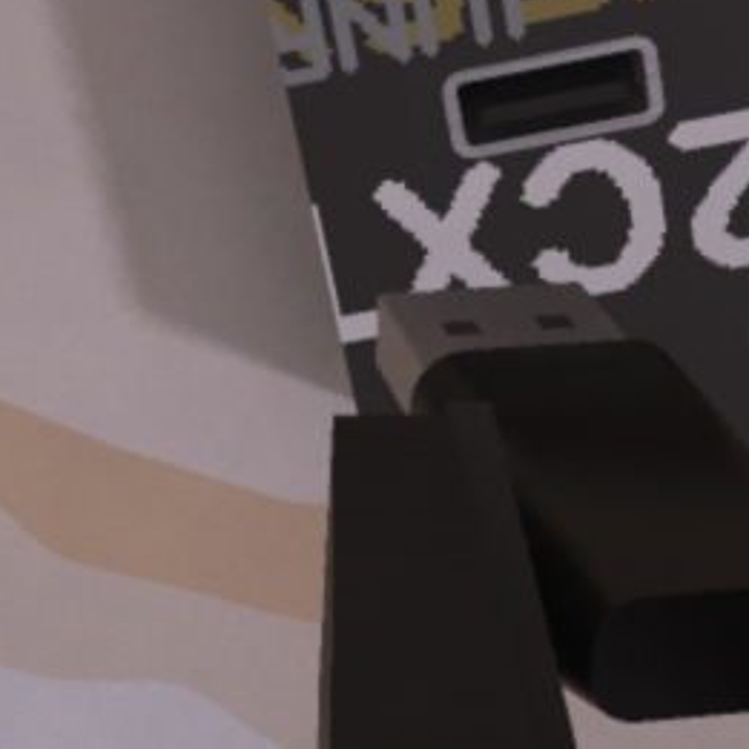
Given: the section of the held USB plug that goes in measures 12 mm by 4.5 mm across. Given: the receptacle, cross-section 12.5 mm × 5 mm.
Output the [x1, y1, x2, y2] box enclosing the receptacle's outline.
[454, 46, 651, 148]
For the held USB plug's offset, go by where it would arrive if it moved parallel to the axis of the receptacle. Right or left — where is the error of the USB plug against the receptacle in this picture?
Left
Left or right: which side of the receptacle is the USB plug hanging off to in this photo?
left
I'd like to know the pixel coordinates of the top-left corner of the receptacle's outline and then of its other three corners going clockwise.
x=454, y=83, x=642, y=46, x=651, y=111, x=466, y=148
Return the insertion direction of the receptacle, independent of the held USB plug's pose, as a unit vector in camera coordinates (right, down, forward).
[-0.02, -0.43, 0.90]
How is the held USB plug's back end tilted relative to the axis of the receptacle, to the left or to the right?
Right
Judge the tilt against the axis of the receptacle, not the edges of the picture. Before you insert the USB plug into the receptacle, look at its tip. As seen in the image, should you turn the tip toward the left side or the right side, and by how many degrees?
The right side, 10 degrees
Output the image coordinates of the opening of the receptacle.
x=553, y=97
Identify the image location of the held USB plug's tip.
x=478, y=322
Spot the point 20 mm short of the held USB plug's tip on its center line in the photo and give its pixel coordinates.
x=590, y=482
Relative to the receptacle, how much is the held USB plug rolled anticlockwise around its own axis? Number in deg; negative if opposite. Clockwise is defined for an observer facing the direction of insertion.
-13
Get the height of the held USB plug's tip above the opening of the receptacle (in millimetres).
24.4
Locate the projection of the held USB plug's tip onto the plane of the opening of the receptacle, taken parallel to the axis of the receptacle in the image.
x=425, y=116
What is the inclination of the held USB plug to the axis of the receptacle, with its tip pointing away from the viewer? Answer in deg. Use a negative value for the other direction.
8
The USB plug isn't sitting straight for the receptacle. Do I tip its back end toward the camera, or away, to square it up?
Away
